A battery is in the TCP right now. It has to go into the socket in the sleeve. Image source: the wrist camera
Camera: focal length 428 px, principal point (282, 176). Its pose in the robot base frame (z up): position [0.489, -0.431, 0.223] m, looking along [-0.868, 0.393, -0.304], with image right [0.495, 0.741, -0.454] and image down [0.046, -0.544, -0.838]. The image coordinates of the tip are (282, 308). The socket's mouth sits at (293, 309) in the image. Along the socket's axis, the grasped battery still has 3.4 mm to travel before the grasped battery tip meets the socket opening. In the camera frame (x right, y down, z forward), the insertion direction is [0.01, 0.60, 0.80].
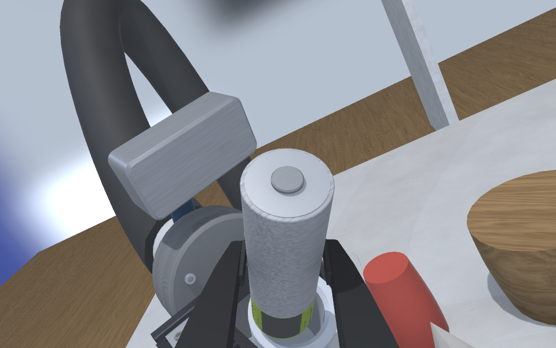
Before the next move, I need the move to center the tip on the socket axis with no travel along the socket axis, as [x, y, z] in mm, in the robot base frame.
[1.6, 3.4, -1.4]
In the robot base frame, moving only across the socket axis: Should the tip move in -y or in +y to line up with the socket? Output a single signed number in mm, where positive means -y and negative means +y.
-3.4
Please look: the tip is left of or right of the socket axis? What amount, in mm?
left, 3.9 mm
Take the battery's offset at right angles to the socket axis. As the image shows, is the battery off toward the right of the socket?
No
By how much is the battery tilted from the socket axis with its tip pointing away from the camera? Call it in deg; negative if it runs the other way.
-3
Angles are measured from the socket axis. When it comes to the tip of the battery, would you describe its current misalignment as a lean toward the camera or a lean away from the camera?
Toward
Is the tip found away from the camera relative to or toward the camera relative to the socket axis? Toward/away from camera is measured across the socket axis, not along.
toward
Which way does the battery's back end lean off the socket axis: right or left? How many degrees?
right, 2°
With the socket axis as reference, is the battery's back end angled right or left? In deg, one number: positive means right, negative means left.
2
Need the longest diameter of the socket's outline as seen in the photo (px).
64 px
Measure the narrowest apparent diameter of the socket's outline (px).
62 px
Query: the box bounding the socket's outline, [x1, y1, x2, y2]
[261, 280, 324, 342]
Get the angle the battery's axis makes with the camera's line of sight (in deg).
23°
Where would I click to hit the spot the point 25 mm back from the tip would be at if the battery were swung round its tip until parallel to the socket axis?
(281, 279)
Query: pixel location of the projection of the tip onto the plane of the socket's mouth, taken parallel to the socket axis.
(282, 312)
